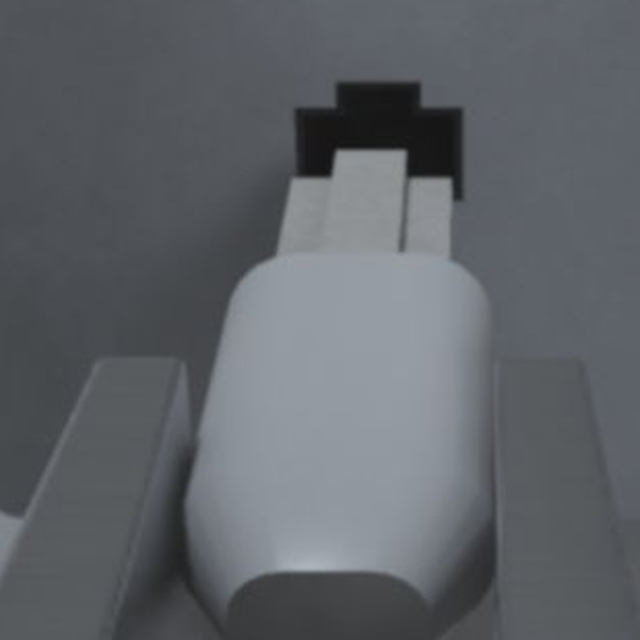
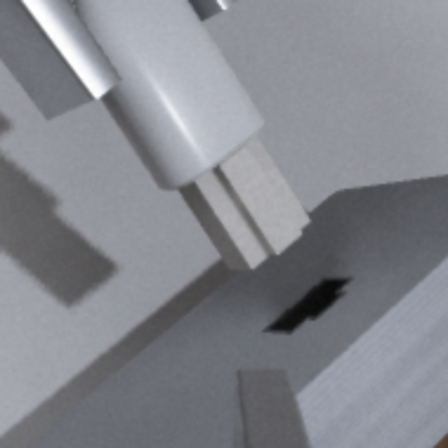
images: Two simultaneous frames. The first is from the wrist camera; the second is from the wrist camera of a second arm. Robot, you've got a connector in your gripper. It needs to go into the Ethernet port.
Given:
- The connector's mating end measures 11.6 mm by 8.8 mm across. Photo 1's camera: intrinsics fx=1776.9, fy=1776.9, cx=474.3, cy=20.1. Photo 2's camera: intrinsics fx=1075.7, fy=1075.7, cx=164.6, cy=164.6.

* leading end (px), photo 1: [373, 216]
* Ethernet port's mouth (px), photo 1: [379, 154]
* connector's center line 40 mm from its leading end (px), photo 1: [333, 581]
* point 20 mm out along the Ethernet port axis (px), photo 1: [365, 286]
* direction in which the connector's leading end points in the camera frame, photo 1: [0.00, -0.38, 0.92]
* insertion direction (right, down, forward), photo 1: [0.00, -0.38, 0.92]
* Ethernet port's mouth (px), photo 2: [308, 304]
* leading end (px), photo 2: [270, 246]
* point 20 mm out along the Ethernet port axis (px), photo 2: [233, 188]
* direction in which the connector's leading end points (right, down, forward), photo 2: [0.54, 0.83, 0.15]
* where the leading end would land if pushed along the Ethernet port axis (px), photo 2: [308, 304]
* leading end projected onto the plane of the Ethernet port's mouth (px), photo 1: [379, 154]
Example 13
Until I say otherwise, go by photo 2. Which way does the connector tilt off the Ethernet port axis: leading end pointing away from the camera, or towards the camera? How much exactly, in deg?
0°
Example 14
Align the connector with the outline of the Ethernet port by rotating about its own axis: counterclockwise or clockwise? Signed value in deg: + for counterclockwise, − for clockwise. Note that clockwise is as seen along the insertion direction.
0
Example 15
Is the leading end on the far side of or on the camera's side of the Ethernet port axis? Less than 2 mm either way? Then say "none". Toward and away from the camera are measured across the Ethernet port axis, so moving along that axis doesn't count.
none
